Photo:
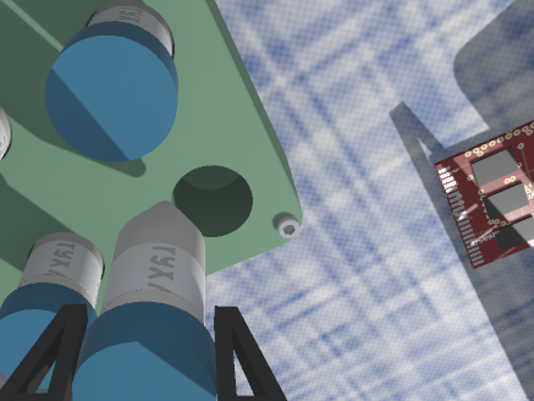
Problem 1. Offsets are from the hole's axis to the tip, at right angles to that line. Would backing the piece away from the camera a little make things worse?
No

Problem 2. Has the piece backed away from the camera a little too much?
No

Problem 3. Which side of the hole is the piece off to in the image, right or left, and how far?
Left, 12 mm

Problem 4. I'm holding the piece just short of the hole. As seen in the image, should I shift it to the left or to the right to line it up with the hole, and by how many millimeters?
To the right, 12 mm

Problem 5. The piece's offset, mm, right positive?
-12 mm
